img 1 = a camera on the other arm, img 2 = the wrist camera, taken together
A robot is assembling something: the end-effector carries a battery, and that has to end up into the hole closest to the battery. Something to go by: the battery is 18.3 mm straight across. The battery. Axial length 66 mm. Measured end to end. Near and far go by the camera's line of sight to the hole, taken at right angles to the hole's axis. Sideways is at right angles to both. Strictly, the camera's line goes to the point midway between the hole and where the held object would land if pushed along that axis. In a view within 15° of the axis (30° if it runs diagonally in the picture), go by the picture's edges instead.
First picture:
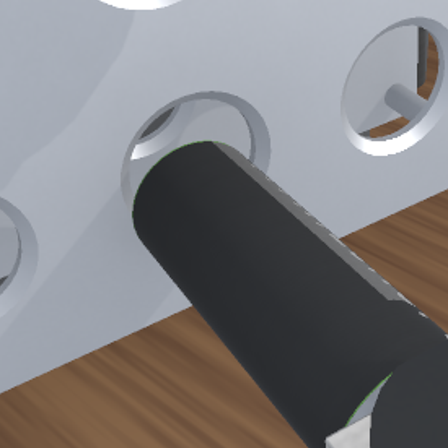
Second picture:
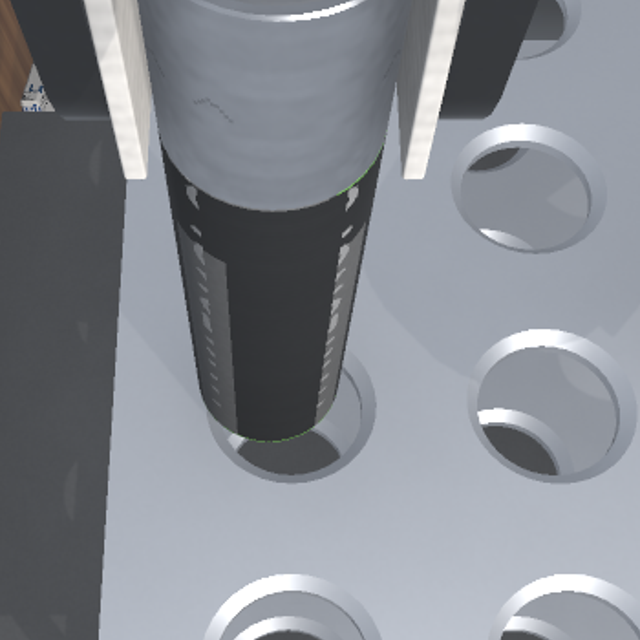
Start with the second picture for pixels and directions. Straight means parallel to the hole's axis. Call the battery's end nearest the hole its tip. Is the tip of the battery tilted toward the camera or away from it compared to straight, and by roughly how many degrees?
Away from the camera, 2°
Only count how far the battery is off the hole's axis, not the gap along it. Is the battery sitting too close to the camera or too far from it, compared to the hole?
Too far
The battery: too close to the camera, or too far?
Too far
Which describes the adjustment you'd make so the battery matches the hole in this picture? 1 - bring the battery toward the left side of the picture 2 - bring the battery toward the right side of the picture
2
